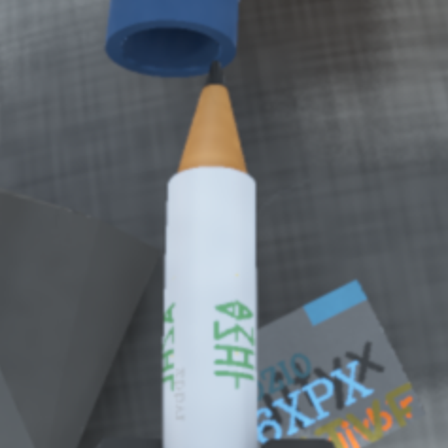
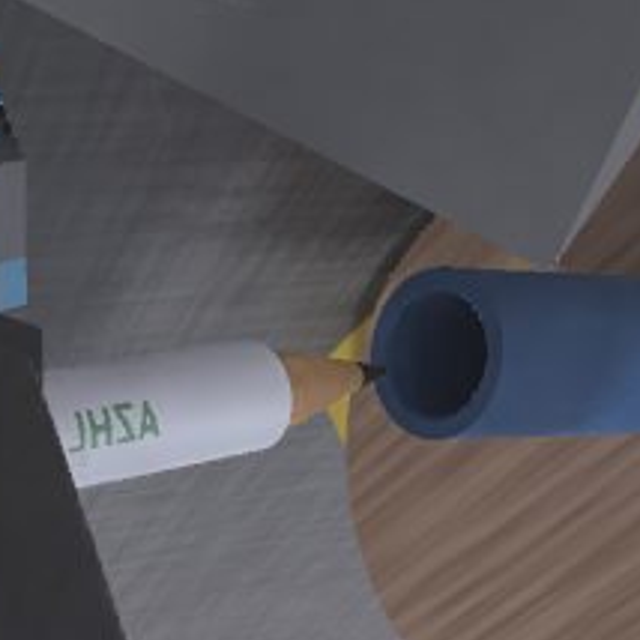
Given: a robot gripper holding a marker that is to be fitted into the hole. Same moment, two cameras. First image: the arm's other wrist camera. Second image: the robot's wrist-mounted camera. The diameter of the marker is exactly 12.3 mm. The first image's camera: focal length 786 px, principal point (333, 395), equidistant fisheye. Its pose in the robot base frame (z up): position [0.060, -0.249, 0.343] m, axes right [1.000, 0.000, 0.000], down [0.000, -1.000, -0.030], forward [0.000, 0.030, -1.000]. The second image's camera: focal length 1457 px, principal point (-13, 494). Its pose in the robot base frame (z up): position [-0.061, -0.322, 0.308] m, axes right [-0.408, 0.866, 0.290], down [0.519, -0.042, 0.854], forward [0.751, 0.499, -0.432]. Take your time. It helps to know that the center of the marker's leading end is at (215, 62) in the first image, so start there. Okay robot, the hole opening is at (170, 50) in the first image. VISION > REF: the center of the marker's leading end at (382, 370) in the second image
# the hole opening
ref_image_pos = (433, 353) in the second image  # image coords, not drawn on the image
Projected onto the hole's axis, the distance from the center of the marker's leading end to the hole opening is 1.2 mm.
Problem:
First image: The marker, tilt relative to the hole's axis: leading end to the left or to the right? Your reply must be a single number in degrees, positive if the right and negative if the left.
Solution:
0
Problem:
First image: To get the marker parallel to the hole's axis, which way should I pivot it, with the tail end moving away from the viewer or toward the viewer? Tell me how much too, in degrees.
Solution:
away, 8°
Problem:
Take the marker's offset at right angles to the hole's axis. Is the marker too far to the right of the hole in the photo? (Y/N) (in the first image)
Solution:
Y
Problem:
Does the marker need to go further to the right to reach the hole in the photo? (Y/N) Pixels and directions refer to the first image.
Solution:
N
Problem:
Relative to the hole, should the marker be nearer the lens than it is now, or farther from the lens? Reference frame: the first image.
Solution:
Nearer
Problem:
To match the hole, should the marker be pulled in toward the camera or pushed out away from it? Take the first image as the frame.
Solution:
Pulled in
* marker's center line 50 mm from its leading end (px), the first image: (210, 388)
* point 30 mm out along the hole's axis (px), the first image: (160, 242)
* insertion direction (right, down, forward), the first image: [0.00, -1.00, 0.03]
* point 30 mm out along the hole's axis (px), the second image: (229, 352)
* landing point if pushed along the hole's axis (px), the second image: (389, 370)
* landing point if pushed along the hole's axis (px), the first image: (216, 55)
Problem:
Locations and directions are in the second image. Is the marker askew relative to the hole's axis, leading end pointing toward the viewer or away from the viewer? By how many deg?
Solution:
away, 3°
